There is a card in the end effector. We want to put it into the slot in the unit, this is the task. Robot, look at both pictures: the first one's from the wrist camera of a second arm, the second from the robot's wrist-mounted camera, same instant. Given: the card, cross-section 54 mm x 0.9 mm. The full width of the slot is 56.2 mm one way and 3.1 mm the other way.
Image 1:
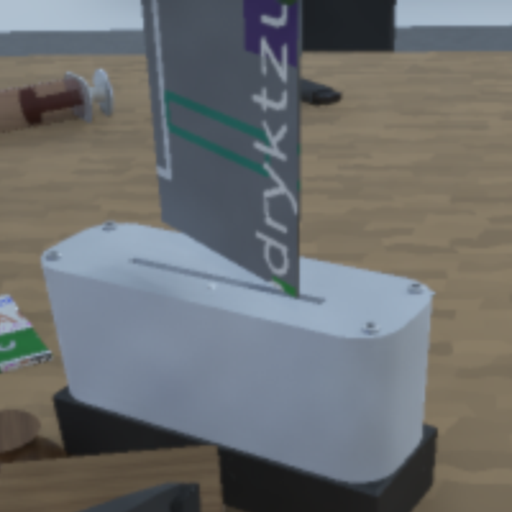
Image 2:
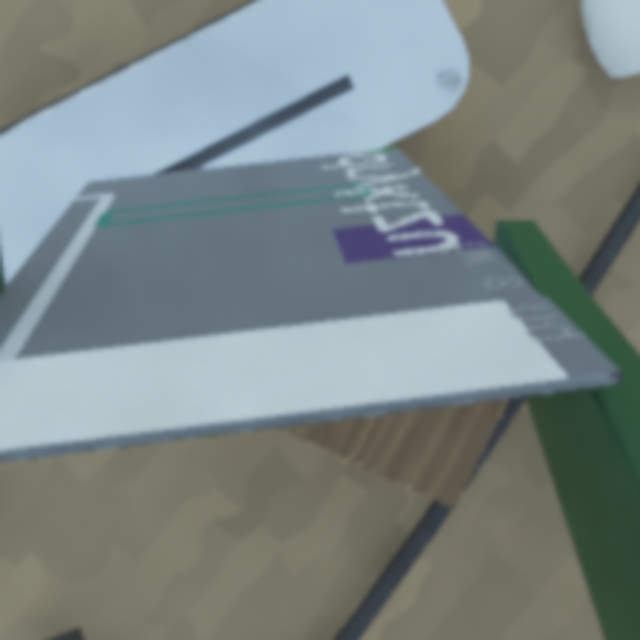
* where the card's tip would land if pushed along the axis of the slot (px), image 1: (228, 288)
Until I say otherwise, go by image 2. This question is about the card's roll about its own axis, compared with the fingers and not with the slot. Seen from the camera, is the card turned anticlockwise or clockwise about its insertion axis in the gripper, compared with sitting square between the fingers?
Anticlockwise
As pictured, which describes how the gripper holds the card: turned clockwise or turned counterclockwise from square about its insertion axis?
It's held turned counterclockwise from square.
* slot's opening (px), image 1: (221, 279)
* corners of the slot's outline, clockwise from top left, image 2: (76, 213), (348, 73), (355, 88), (83, 227)
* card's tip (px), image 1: (225, 257)
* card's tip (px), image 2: (243, 166)
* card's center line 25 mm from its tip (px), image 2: (244, 203)
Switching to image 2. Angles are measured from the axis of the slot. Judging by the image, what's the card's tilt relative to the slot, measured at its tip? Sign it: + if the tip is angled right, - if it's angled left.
-2°
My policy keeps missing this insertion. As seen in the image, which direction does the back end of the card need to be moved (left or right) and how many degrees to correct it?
Left, 2 degrees
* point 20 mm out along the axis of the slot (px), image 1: (214, 192)
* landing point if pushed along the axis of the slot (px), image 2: (245, 157)
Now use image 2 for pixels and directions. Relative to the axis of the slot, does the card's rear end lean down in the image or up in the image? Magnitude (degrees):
1° up
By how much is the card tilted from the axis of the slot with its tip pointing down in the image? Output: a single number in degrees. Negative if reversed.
1
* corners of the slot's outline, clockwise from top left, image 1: (126, 261), (133, 257), (327, 299), (320, 304)
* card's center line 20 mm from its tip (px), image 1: (221, 165)
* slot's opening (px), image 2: (216, 150)
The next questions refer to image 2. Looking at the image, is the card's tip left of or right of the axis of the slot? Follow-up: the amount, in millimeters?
5 mm right
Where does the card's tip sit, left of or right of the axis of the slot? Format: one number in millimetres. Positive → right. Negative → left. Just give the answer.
5
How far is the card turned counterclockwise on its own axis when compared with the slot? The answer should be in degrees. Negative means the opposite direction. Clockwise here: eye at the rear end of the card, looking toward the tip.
-22
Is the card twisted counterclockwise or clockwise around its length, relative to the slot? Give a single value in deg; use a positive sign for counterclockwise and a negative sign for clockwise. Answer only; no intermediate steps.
-22
